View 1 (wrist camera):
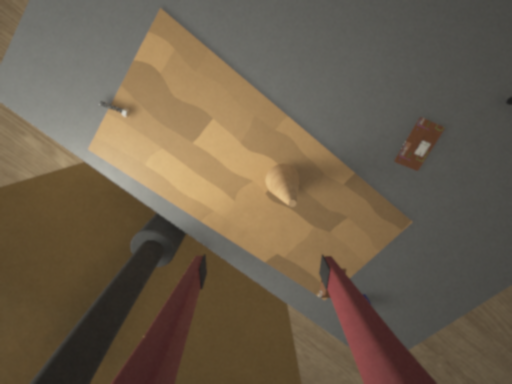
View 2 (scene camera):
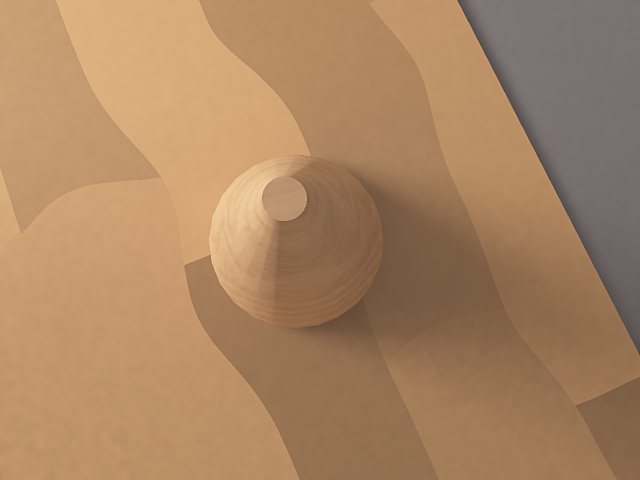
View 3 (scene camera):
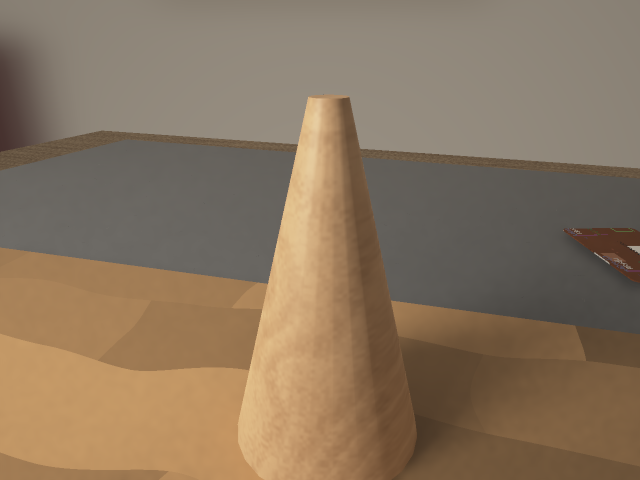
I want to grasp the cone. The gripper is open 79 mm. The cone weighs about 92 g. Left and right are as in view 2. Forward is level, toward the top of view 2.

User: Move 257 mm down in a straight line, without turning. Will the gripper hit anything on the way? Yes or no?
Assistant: Yes
